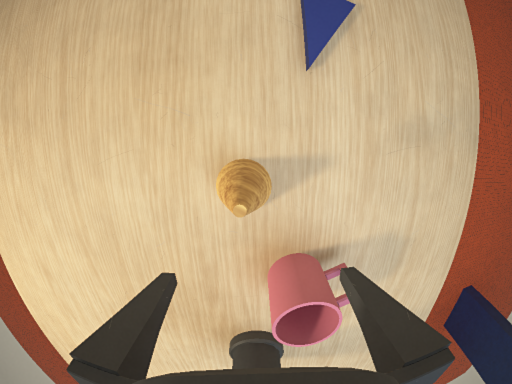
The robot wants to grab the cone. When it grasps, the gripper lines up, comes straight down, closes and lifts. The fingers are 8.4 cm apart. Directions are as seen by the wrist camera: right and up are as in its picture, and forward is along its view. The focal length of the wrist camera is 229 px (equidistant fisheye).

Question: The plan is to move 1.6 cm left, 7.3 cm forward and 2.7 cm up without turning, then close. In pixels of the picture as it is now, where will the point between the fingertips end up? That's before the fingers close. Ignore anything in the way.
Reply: (237, 212)

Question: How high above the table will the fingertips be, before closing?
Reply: 7.1 cm

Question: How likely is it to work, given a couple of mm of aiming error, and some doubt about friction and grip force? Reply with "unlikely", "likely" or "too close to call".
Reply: likely

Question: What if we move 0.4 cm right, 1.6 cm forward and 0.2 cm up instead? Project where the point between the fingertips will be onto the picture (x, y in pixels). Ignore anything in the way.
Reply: (264, 265)

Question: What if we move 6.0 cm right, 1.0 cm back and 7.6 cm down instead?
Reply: (354, 383)

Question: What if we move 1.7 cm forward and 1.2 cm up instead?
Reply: (258, 247)

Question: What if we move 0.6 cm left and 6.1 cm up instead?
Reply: (246, 154)
